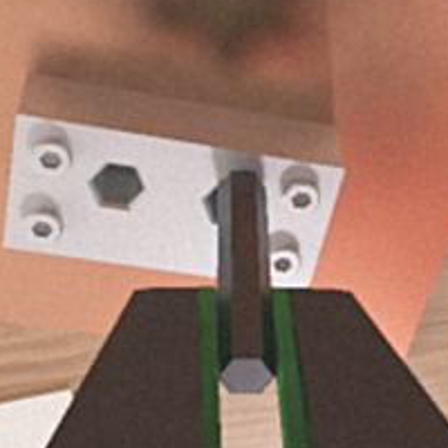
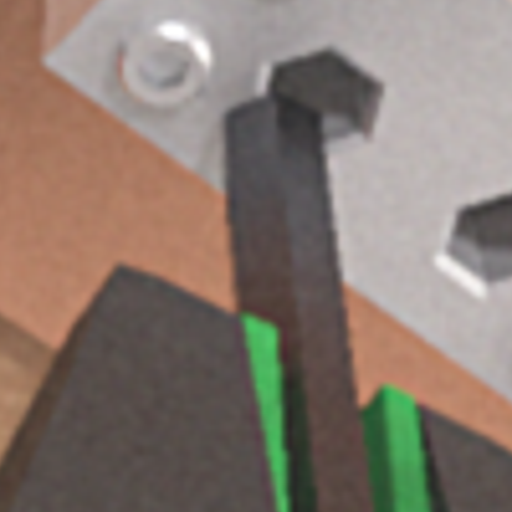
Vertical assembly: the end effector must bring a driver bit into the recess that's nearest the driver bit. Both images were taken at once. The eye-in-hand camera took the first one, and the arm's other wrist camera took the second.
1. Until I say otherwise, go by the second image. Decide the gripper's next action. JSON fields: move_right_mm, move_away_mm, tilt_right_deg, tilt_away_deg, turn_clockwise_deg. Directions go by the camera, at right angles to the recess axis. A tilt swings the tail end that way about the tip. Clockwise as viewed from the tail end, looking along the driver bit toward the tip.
{"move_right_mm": 3.1, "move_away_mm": -1.7, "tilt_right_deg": -2, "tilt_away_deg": -1, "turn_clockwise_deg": 10}
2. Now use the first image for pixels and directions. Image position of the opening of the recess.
[231, 204]
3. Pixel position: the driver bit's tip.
[242, 187]
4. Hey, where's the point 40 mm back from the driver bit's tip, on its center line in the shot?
[245, 363]
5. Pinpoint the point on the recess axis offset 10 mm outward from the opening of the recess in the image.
[233, 242]
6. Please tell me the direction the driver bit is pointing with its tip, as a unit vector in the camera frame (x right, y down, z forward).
[-0.04, -0.61, 0.79]
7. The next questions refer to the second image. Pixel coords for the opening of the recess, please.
[316, 104]
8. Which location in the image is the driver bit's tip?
[270, 132]
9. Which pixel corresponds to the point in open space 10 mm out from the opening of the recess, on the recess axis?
[323, 191]
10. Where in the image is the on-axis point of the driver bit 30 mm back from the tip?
[301, 431]
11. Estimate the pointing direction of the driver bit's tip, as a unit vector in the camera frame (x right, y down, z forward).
[-0.10, -0.63, 0.77]
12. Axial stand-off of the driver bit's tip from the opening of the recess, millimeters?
0.3 mm
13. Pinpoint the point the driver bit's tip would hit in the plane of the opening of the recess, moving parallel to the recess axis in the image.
[270, 130]
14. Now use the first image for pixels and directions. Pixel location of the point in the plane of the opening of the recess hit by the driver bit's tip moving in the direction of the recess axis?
[242, 186]
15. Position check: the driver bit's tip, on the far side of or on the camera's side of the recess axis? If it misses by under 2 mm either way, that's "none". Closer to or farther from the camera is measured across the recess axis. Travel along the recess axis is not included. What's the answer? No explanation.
camera's side
